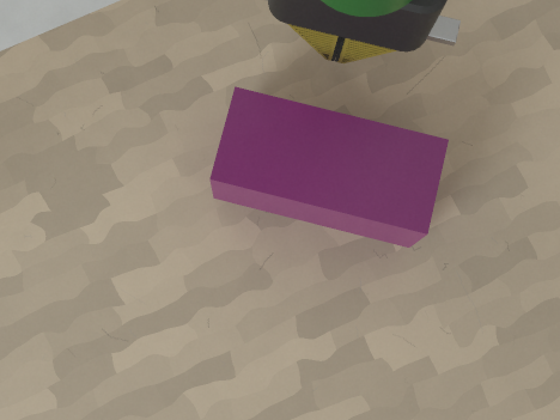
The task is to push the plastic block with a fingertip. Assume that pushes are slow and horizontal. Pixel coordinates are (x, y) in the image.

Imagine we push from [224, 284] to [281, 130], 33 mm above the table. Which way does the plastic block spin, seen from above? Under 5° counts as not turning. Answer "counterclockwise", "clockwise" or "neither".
clockwise
